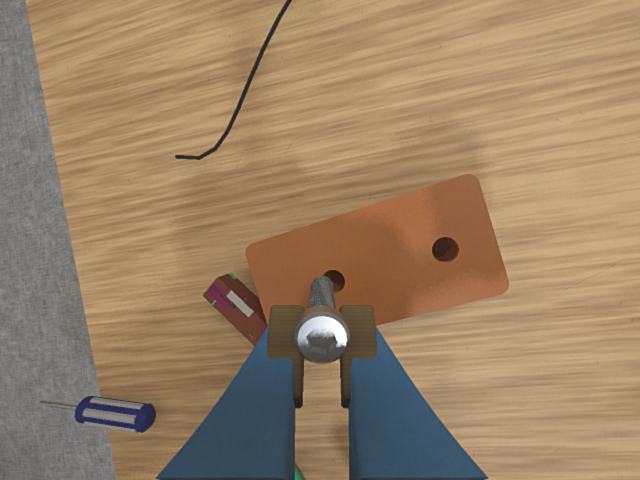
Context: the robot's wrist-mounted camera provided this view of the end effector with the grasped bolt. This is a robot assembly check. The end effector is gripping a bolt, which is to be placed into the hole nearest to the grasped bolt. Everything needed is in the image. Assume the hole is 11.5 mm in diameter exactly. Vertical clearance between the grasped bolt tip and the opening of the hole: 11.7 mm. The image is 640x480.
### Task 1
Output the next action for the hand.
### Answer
Swing the bolt's back end 11° left and 4° toward the top of the picture, pivoting on its leading end. Move the bolt 3.1 mm right. Then guide it straight in.
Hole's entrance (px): (333, 281)
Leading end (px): (321, 286)
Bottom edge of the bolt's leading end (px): (321, 296)
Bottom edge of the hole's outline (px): (333, 293)
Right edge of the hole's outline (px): (345, 282)
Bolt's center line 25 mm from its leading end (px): (321, 303)
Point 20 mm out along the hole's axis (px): (325, 289)
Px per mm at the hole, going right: 2.1
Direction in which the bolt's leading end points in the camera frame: [0.00, -0.15, 0.99]
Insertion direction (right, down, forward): [0.19, -0.08, 0.98]
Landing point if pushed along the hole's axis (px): (326, 281)
